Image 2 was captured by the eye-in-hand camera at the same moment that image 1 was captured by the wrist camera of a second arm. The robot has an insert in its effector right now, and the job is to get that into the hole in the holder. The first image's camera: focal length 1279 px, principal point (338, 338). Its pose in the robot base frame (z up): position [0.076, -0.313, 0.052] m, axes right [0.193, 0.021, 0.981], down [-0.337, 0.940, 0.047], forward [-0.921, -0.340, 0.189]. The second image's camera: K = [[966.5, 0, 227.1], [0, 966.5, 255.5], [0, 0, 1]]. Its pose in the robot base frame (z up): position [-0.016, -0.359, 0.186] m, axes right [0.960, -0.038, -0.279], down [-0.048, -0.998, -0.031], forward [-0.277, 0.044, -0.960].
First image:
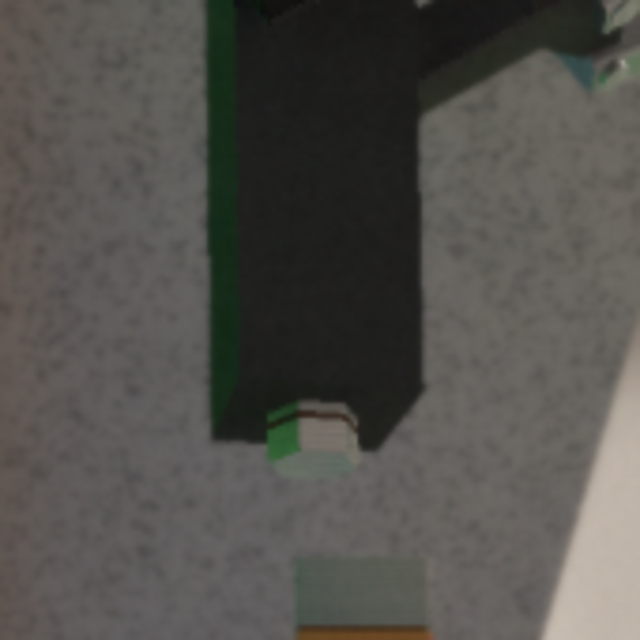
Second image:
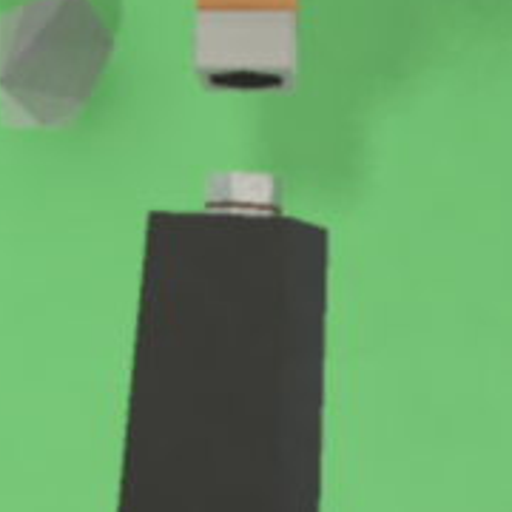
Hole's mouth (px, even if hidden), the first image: (362, 571)
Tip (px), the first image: (313, 466)
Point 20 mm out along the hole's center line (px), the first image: (360, 377)
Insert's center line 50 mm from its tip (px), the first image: (307, 61)
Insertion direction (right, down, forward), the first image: [0.00, 0.92, -0.40]
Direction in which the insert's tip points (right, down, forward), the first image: [0.02, 0.90, -0.44]
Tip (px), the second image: (245, 176)
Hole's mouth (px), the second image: (246, 80)
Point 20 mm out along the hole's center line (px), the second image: (241, 252)
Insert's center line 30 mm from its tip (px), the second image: (229, 427)
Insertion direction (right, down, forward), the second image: [0.03, -1.00, 0.06]
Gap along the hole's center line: 10.6 mm
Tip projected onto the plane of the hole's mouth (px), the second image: (248, 89)
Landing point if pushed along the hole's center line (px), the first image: (313, 571)
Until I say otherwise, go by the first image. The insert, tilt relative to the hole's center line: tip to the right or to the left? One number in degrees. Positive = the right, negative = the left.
1
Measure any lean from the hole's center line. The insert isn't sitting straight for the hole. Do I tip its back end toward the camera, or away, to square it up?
Toward
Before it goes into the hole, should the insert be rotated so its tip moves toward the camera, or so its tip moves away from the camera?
It should be rotated so its tip moves away from the camera.
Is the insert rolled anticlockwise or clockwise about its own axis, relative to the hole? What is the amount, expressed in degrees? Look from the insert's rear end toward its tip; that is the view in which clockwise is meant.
Anticlockwise, 14 degrees
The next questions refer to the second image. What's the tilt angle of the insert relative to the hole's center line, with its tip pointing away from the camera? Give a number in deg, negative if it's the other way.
-1
